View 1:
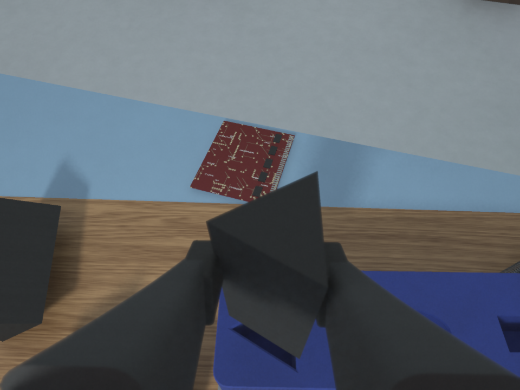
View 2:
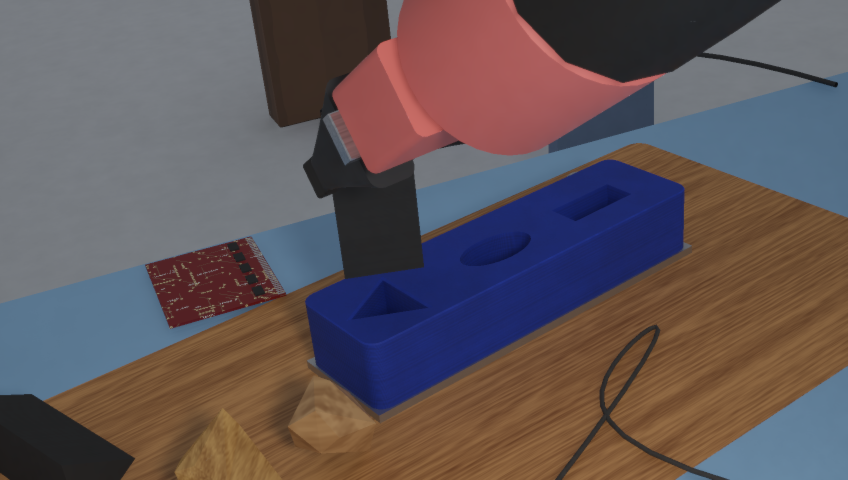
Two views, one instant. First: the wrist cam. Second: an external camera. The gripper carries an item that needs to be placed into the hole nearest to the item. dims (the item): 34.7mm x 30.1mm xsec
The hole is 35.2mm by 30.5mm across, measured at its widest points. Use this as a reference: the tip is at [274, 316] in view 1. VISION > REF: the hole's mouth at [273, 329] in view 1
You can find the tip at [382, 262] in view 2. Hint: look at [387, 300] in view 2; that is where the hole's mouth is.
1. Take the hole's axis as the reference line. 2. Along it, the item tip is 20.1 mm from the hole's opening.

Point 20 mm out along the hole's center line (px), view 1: [274, 316]
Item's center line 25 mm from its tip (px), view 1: [276, 295]
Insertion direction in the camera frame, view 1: [0.00, 0.57, 0.82]
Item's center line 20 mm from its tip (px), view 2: [377, 222]
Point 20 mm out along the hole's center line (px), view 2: [382, 262]
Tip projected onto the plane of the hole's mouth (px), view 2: [387, 300]
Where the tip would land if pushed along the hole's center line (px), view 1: [273, 329]

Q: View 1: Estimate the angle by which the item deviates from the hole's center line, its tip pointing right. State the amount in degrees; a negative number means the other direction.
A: 0

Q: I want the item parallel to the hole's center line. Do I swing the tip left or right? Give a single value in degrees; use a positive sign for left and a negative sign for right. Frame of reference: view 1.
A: 0

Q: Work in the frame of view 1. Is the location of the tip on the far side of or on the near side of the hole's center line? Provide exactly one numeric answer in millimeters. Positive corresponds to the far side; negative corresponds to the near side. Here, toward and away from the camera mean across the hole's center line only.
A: 0

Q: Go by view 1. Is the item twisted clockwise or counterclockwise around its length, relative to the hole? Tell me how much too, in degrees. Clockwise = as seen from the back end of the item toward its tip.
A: 0 degrees

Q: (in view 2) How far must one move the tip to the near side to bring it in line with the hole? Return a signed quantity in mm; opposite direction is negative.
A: 0
